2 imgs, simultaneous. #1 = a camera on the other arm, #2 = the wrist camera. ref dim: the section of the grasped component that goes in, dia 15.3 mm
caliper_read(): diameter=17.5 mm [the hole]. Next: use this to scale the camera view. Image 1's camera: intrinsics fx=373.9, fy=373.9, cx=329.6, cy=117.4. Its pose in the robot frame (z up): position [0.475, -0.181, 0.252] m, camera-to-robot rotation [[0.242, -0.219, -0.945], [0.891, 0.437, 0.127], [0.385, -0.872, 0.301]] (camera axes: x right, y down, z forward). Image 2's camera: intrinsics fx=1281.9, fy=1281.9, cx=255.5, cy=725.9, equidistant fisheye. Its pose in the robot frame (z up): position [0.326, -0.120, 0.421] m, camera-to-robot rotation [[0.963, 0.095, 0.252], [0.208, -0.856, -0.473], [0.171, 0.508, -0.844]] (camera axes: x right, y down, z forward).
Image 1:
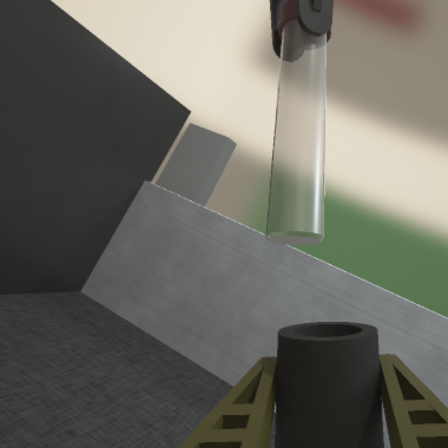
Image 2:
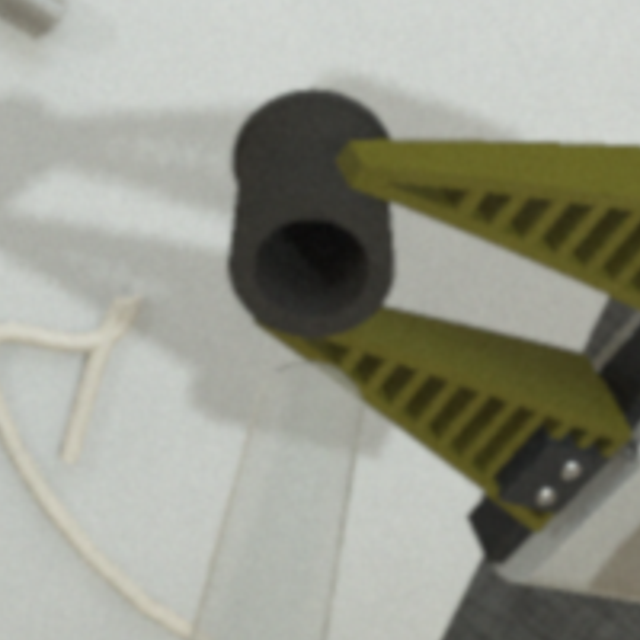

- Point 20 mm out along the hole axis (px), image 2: (310, 342)
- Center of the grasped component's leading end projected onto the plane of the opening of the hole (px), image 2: (312, 322)
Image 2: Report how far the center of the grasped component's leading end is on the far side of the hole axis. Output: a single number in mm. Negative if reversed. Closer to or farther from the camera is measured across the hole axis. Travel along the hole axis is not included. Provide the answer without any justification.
9.7
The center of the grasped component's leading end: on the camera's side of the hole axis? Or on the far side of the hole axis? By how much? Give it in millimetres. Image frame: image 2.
Far side, 9.7 mm
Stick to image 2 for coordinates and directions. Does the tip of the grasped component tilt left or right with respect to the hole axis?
Right
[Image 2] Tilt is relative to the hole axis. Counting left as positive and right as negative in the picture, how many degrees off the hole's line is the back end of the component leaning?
6.0°
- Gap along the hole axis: 21.4 mm
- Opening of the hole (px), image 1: (327, 329)
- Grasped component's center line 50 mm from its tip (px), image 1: (302, 80)
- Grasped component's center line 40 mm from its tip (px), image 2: (271, 582)
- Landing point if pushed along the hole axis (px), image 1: (293, 334)
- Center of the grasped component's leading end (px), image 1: (294, 240)
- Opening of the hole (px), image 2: (311, 268)
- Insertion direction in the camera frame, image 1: [0.02, 0.94, -0.35]
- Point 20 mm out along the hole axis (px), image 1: (326, 246)
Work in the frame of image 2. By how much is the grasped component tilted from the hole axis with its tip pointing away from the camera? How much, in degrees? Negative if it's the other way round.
5.0
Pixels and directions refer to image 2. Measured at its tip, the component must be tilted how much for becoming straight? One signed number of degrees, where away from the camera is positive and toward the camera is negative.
-5.0°
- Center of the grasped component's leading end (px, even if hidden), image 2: (310, 404)
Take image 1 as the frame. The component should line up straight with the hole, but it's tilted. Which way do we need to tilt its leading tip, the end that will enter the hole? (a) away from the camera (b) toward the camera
a
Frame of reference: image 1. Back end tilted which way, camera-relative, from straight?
Away from the camera.
